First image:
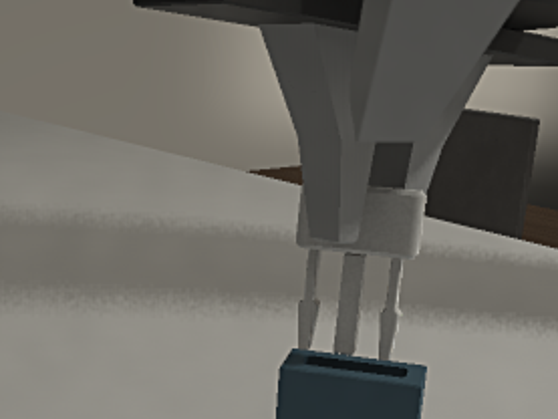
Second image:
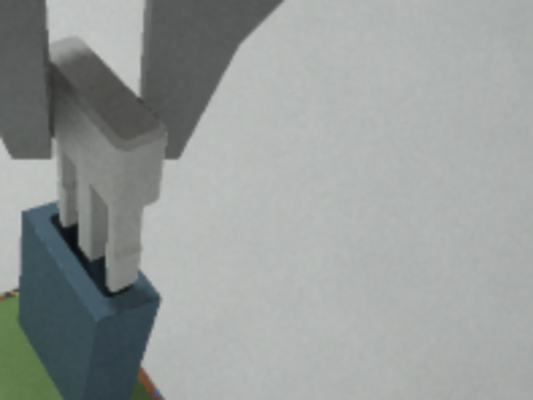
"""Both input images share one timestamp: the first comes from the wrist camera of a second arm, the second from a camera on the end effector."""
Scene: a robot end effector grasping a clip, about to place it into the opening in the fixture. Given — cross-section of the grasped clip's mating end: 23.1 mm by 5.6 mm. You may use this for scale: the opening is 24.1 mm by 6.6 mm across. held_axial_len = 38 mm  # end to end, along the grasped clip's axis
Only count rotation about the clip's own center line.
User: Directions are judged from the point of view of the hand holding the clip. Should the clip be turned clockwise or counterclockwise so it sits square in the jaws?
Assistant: Clockwise
